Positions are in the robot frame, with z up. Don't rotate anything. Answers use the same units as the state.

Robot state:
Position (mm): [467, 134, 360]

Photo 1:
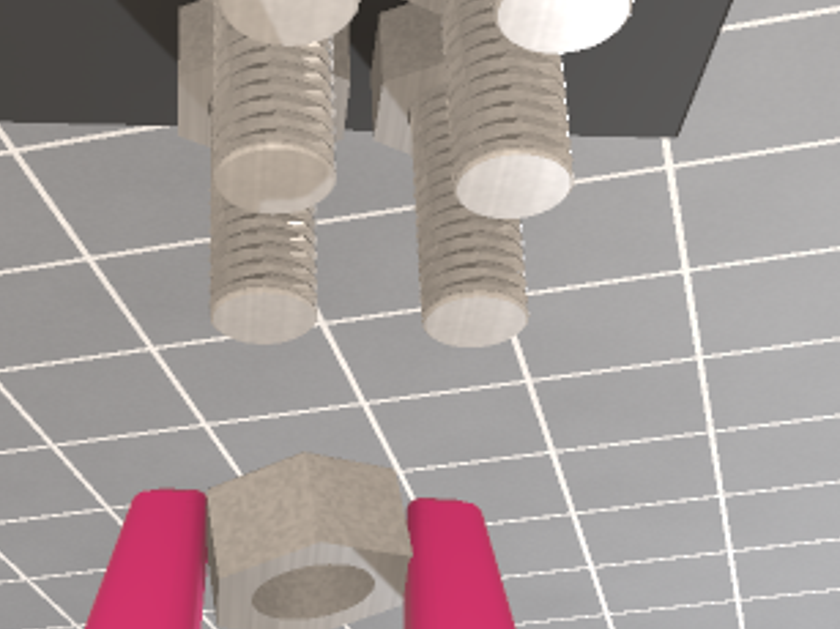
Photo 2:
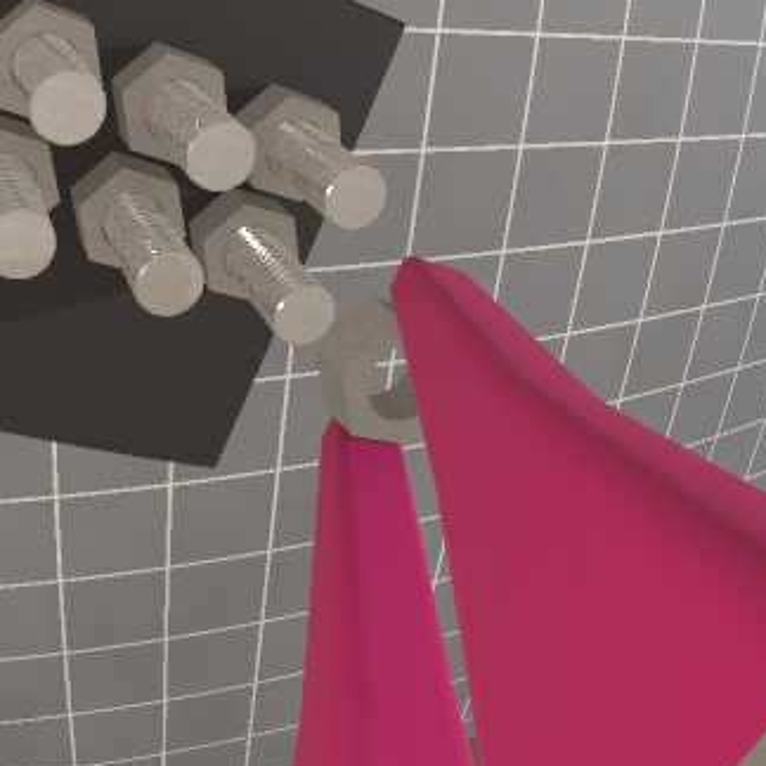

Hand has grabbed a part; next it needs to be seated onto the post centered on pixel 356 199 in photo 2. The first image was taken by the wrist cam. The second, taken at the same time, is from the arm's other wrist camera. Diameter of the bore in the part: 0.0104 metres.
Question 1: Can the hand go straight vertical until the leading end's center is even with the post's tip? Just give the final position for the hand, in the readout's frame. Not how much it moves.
[467, 134, 343]
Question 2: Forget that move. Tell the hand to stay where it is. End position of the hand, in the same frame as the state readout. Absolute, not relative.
[467, 134, 360]
